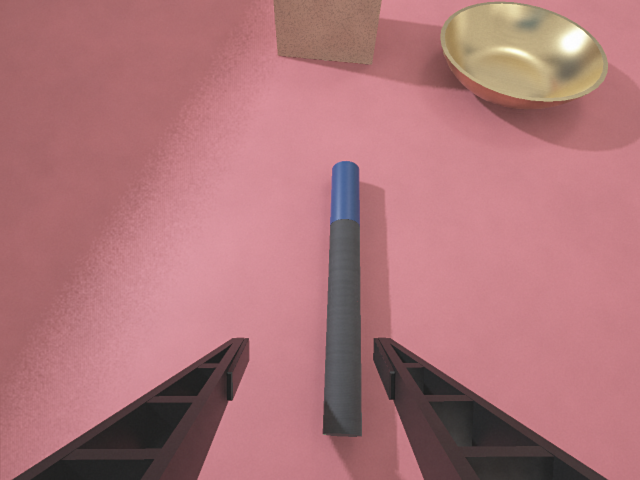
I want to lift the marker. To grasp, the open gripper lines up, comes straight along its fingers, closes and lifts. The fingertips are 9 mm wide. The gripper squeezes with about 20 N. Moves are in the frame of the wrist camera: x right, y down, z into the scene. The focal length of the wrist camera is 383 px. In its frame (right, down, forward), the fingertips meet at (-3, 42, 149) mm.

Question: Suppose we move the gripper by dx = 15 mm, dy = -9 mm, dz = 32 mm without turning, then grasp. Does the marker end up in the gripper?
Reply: Yes

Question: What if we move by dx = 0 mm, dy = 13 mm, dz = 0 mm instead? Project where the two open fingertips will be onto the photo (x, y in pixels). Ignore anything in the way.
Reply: (249, 381) and (373, 381)
